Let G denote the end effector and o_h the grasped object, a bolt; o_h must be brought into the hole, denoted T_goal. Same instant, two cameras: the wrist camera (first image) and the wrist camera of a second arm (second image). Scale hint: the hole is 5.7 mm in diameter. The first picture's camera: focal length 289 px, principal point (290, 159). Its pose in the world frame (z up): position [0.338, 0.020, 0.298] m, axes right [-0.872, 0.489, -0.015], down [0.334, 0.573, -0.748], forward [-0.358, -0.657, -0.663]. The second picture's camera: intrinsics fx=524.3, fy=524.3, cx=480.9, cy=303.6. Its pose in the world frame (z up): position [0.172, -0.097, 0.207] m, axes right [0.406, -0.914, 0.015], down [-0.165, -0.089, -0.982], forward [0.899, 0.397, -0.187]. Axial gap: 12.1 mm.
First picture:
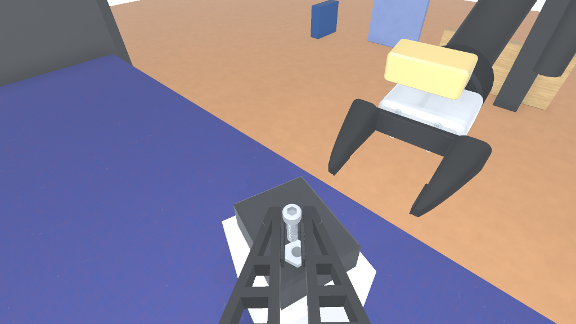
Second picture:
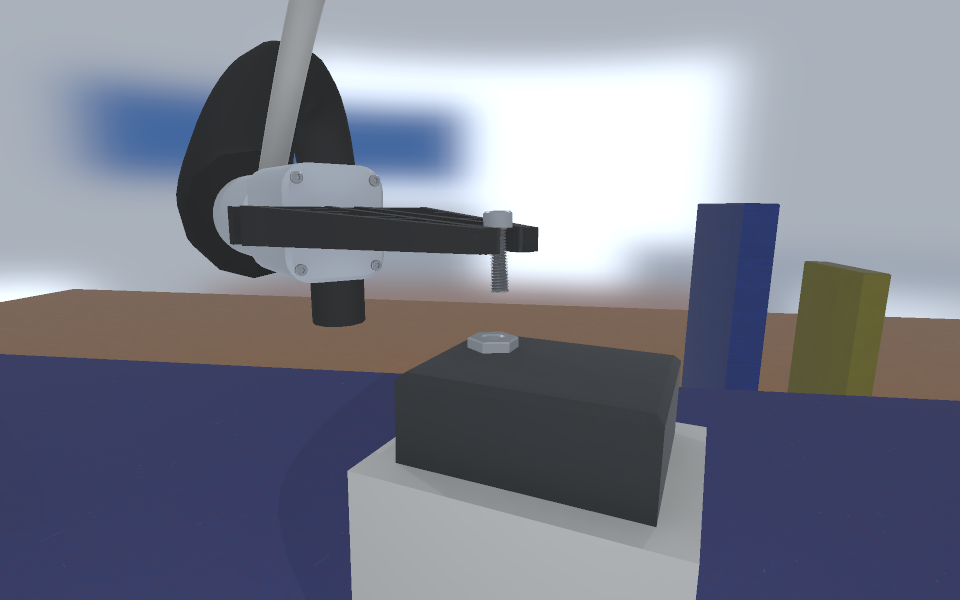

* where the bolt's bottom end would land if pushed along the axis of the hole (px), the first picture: (292, 251)

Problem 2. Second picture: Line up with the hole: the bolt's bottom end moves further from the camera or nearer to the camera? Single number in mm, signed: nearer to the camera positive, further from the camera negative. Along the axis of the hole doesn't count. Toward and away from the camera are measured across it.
1.6
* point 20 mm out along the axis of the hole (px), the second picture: (494, 263)
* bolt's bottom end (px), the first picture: (292, 237)
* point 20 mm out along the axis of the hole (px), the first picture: (297, 226)
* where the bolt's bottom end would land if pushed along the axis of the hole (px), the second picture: (499, 335)
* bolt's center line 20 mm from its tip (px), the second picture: (497, 216)
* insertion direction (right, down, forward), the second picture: [-0.01, 0.98, 0.19]
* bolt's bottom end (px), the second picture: (500, 291)

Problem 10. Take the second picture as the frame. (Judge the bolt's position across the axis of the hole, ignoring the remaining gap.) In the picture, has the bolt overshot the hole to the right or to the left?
It has overshot to the right.

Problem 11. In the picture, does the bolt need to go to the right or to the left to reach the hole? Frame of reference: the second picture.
It needs to go to the left.
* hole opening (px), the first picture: (297, 251)

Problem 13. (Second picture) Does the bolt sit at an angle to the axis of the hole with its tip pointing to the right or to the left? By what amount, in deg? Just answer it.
right, 3°

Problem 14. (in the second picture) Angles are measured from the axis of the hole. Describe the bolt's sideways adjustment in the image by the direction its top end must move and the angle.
Right, 3°
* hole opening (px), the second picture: (493, 336)
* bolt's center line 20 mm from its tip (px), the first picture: (291, 213)
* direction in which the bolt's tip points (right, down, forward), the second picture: [0.03, 0.99, 0.12]

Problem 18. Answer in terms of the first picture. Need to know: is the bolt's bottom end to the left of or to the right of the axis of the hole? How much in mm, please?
left, 2.3 mm

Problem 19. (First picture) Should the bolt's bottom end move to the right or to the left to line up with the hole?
right
